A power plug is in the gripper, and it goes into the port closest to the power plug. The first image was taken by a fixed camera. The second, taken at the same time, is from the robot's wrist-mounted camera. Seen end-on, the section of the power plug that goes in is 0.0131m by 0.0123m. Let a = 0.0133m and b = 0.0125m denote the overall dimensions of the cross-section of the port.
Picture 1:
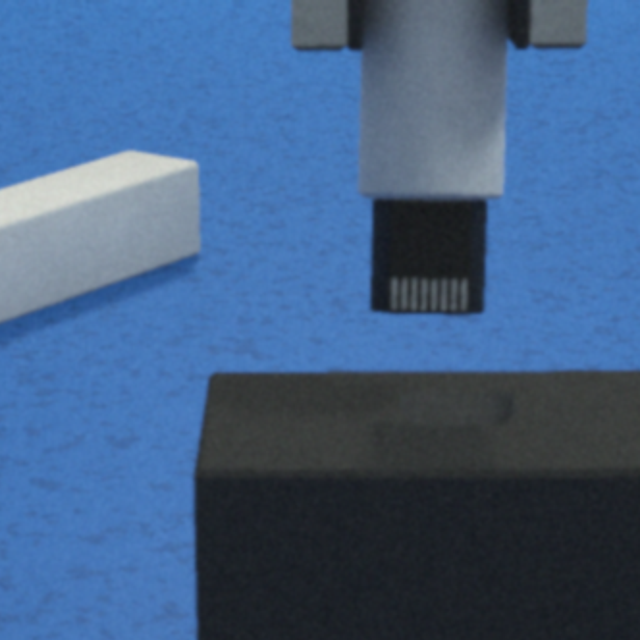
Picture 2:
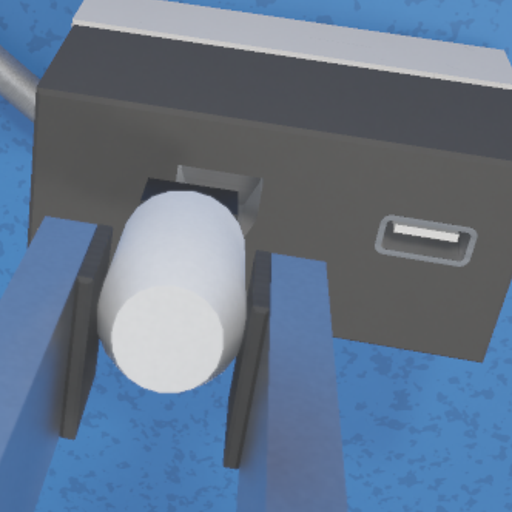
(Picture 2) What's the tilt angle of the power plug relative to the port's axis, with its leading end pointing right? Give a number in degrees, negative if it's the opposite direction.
-1

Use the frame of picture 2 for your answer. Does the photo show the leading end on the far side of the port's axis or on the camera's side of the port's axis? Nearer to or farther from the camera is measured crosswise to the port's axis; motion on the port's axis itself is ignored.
Camera's side

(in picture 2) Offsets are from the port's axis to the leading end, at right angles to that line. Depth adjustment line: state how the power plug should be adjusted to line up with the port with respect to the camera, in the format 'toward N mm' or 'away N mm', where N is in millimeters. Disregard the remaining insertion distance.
away 2.4 mm

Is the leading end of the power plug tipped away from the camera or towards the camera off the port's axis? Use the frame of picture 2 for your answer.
Away

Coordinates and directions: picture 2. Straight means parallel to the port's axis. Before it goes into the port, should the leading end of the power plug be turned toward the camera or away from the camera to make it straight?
toward
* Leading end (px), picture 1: [427, 312]
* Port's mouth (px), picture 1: [458, 408]
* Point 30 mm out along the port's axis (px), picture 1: [461, 155]
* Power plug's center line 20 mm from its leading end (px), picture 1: [431, 137]
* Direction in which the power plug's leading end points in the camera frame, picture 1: [-0.01, 0.99, 0.12]
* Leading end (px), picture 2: [187, 224]
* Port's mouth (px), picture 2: [215, 206]
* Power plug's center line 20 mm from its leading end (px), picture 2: [179, 268]
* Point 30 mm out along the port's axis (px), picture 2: [196, 317]
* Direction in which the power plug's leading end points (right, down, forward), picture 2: [0.10, -0.27, 0.96]
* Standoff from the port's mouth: 11.0 mm
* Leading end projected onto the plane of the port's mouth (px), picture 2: [194, 188]
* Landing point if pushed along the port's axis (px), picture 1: [426, 402]

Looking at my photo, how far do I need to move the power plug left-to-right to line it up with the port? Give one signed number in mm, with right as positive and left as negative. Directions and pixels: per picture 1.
+3.7 mm

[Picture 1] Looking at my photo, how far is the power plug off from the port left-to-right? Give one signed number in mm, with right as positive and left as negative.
-3.7 mm
